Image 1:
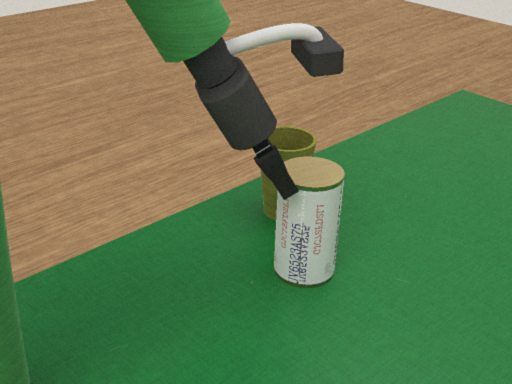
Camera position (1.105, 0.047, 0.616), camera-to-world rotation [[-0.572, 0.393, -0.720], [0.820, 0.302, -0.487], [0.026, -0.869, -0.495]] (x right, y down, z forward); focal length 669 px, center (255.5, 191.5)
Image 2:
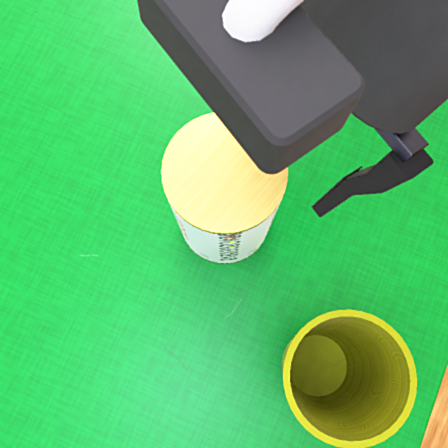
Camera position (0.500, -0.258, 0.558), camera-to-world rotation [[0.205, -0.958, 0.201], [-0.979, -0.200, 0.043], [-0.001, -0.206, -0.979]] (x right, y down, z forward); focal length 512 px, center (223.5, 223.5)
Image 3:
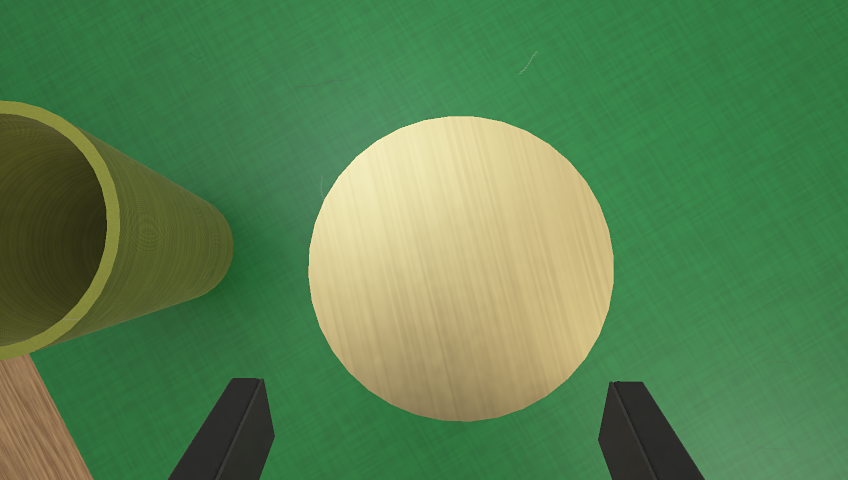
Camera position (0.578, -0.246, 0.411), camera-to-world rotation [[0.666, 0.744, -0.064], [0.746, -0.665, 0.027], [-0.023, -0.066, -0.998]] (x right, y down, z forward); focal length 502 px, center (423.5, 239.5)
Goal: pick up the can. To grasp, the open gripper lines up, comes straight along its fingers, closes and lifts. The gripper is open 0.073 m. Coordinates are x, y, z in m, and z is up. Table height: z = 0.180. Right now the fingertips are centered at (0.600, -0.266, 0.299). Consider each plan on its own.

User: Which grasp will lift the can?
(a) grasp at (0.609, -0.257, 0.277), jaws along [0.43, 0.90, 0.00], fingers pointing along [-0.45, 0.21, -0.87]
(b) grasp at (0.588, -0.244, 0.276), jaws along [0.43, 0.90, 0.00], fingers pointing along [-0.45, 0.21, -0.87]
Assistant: (b)

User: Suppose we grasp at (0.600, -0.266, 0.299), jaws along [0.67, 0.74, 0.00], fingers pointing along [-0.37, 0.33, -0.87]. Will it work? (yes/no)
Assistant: no

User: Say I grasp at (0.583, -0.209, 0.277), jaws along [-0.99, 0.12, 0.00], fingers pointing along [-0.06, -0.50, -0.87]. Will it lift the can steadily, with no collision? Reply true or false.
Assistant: false

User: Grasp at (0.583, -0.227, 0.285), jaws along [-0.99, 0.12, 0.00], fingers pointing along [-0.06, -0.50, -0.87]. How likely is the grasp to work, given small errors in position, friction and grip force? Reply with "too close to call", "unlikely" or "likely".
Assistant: likely

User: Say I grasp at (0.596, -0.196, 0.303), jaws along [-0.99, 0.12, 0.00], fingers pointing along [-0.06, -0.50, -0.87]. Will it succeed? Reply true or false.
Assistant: false

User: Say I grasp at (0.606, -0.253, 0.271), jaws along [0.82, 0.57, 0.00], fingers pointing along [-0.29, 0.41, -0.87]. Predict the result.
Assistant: A finger hits the can on the way in.

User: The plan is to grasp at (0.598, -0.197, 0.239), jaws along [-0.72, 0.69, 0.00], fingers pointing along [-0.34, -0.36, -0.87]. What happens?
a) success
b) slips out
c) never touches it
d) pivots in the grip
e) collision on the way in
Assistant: c

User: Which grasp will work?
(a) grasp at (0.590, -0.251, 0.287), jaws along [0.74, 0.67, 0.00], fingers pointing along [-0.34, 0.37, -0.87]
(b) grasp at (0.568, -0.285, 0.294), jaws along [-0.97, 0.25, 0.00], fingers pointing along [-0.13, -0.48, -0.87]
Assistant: (a)

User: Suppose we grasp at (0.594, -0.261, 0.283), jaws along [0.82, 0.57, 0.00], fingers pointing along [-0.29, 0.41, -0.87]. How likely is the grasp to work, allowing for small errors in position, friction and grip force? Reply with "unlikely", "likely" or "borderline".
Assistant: borderline
